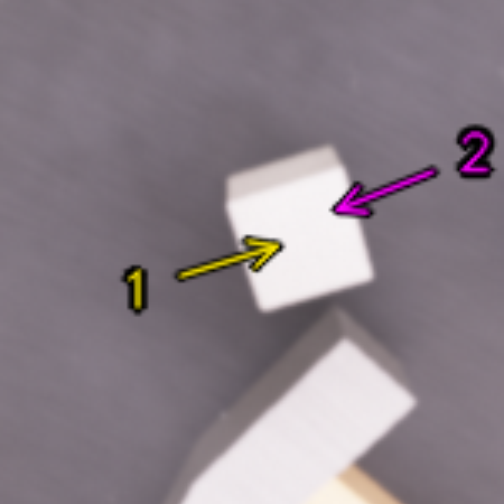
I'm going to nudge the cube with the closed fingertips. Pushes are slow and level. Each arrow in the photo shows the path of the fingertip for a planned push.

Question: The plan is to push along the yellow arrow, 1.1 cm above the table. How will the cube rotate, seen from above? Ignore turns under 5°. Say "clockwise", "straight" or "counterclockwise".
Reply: counterclockwise
